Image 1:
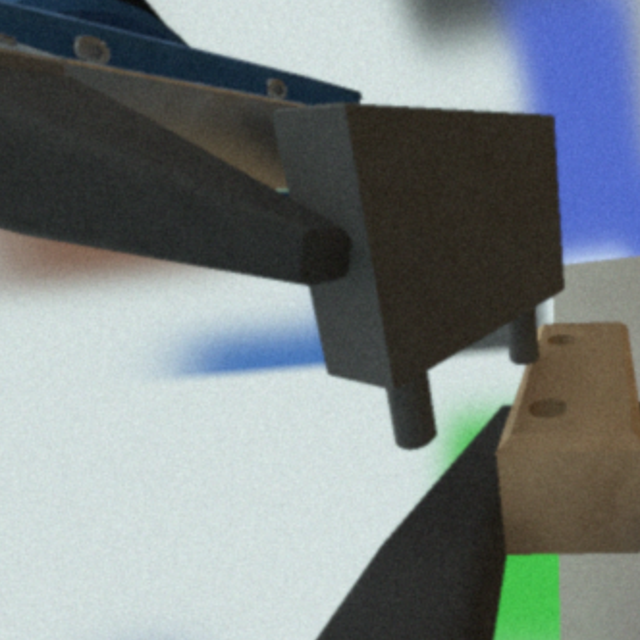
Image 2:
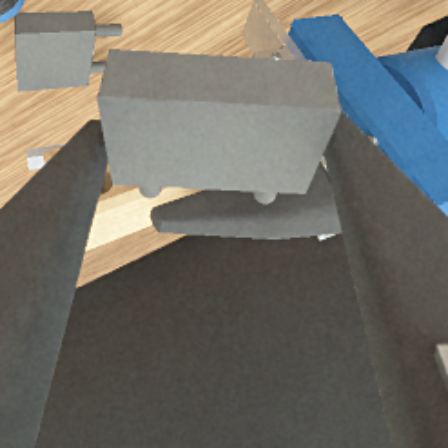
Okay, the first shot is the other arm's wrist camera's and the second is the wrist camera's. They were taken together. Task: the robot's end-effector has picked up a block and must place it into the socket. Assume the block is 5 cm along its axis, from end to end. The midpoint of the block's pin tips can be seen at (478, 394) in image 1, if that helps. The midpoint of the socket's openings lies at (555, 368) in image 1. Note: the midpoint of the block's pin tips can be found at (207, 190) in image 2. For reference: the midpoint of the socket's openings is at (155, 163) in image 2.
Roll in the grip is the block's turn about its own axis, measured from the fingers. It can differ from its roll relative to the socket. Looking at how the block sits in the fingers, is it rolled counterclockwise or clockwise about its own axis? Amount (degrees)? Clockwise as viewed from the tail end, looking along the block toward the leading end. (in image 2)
1.4° clockwise
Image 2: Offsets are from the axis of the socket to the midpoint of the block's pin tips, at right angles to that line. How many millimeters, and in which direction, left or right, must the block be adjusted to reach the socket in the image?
14.9 mm, left
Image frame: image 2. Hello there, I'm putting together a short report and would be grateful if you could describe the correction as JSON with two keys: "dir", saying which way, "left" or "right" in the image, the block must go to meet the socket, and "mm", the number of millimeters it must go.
{"dir": "left", "mm": 14.9}
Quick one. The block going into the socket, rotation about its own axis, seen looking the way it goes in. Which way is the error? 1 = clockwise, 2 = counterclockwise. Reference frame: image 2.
1
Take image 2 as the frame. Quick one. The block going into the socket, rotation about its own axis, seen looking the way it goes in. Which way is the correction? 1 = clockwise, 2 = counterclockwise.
2
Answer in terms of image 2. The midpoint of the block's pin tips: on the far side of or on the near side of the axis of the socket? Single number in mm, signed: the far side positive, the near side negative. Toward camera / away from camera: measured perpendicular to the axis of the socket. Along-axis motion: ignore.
-8.8
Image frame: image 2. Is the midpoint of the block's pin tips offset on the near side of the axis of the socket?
Yes
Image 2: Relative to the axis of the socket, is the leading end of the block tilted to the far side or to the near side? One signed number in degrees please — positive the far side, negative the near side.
0.3
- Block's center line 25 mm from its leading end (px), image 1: (463, 265)
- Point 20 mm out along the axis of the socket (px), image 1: (550, 276)
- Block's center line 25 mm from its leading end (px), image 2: (213, 143)
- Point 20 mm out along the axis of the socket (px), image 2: (153, 124)
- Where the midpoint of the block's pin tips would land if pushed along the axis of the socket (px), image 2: (207, 191)
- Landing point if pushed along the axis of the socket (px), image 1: (479, 396)
